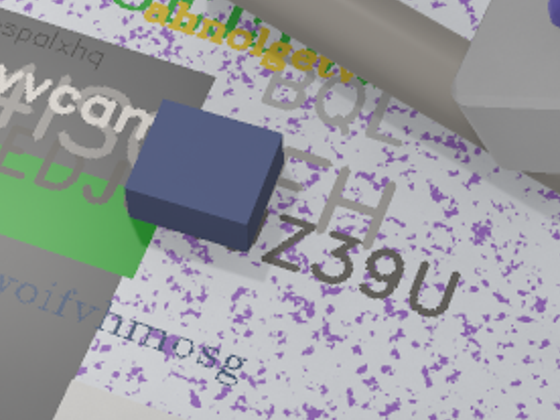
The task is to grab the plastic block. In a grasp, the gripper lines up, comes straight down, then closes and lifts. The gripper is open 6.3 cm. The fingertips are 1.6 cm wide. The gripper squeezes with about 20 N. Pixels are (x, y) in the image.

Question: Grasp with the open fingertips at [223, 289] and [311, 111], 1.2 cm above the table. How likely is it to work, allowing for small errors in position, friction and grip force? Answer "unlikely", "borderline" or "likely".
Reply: likely
